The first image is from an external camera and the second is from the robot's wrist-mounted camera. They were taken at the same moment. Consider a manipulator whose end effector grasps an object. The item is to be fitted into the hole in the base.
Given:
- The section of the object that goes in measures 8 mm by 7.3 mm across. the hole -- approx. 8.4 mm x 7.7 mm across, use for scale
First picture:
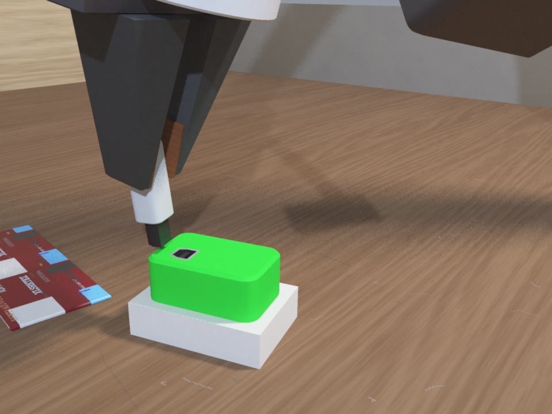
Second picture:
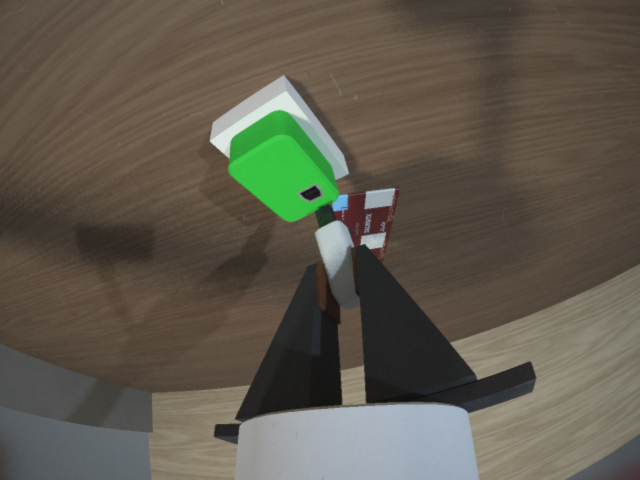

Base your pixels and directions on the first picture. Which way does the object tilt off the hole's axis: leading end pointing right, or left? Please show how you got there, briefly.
Leading end at (159, 243)
20 mm back along its center line: (151, 199)
If it were straight, that would be at (157, 199)
The difference has a component of 5.0 px left
At about 2.47 px/mm, that's 5.0 / 2.47 = 2.0 mm
Its rear end leans asin(2.0 / 20) = 6° that way, so its leading end points right
Final answer: Right
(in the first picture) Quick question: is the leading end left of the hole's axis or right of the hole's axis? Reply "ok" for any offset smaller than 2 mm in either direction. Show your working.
Leading end at (159, 243), hole at (184, 253)
Gap along the axis ≈ 2.7 mm
Pushed straight in, it lands at (159, 248)
Its miss has a component of 23.9 px left
Scale that way ≈ 2.39 px/mm
Offset = 23.9 / 2.39 = 10.0 mm
Final answer: Left
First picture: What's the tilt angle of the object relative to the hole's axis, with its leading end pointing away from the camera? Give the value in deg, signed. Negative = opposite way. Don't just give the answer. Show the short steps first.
If it were straight, the object would be seen about 66° from end-on
It's seen about 66° from end-on
Its rear end leans 66 - 66 = 0°
Final answer: 0
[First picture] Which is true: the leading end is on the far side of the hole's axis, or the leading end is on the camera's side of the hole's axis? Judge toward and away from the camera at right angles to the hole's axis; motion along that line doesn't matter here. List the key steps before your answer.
The first picture: leading end at (159, 243), hole at (184, 253)
The second picture: leading end at (324, 210), hole at (311, 193)
Let g be the gap along the axis, d the offset away from the first picture's camera, and s the offset to the right in the first picture
s ≈ -10.0 mm
In the first picture it looks 5.0 mm out along the axis: 0.91 g + 0.42 d + 0.01 s = 5.0
In the second picture it looks 5.0 mm across the axis (right is positive): -0.54 d - 0.84 s = 5.0
Solving: g = 2.7 mm, d = 6.3 mm
Final answer: Far side
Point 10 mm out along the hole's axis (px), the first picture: (183, 231)
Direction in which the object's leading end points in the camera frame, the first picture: [0.08, 0.92, 0.38]
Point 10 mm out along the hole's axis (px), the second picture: (314, 210)
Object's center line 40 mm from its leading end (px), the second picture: (348, 283)
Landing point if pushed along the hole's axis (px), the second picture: (324, 206)
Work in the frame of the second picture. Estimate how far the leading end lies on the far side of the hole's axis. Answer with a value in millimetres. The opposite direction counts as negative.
10.7
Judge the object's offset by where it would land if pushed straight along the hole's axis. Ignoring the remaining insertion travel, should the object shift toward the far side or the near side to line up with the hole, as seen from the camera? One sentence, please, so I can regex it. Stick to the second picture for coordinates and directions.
It should shift toward the near side.
